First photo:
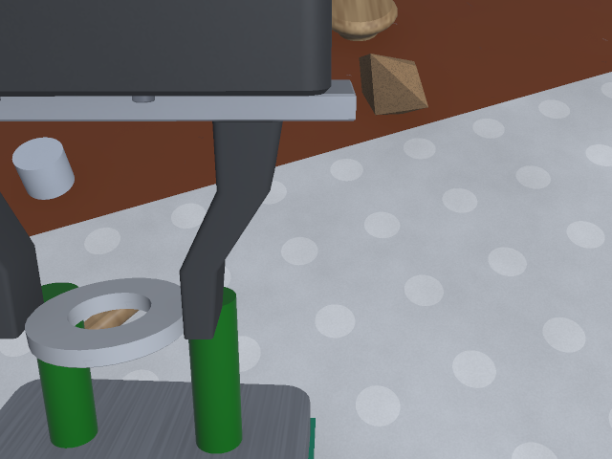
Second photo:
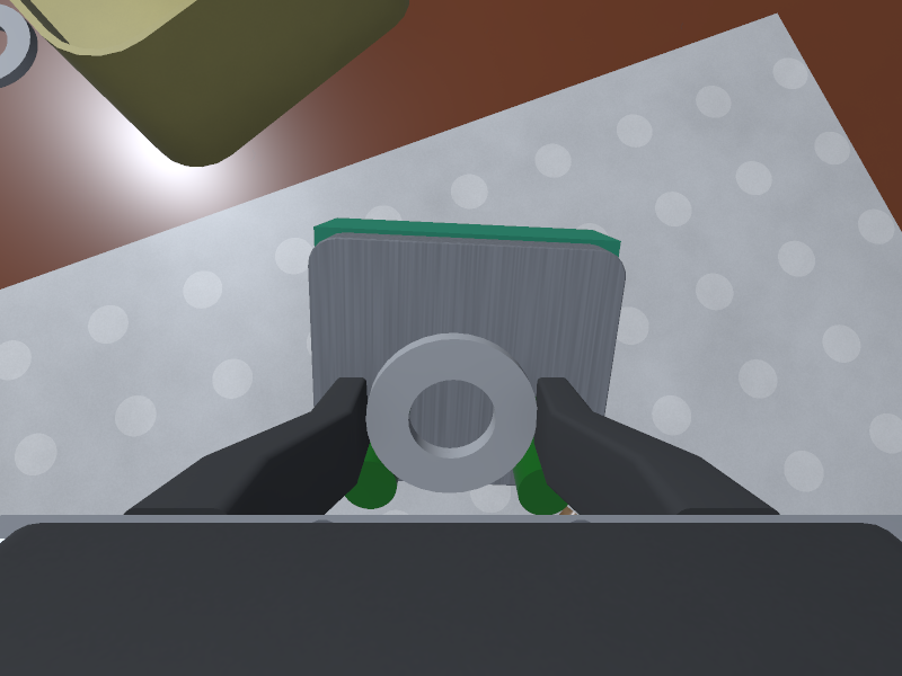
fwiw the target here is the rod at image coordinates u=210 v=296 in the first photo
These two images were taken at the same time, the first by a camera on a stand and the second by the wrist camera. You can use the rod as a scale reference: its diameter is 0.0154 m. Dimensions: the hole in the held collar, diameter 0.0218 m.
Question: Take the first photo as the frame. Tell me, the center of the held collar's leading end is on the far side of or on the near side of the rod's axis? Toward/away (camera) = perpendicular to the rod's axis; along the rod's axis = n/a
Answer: near side
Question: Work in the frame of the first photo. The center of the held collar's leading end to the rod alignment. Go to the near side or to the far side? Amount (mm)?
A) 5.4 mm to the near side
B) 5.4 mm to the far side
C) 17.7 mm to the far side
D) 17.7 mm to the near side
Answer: C
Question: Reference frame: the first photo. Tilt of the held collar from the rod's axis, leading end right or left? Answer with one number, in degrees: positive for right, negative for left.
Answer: +2.7
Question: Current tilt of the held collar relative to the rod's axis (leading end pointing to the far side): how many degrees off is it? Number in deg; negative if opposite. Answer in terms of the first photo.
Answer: -1.4
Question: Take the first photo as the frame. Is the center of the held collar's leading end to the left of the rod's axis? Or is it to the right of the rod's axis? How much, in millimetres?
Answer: 28.0 mm left
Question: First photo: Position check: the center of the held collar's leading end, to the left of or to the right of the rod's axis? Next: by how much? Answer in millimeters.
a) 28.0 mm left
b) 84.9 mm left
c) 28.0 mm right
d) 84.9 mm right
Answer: a
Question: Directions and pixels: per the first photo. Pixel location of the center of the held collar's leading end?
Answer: (112,326)
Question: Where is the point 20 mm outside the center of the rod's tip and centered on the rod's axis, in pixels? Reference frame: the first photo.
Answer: (207,234)
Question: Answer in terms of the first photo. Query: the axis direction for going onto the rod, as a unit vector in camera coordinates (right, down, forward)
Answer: [0.00, 0.94, 0.34]
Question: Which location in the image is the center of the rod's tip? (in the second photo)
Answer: (369,485)
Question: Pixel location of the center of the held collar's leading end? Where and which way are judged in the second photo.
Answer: (451,411)
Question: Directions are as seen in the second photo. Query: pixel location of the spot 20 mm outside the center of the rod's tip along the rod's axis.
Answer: (356,534)
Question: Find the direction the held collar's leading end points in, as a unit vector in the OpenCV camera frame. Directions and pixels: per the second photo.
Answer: [-0.05, -0.32, 0.95]
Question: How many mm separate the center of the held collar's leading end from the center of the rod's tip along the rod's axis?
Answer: 2.6 mm
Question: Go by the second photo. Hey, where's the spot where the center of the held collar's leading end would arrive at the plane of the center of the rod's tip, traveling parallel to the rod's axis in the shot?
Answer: (451,406)
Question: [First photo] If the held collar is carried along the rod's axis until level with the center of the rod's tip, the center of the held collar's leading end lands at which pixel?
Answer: (113,335)
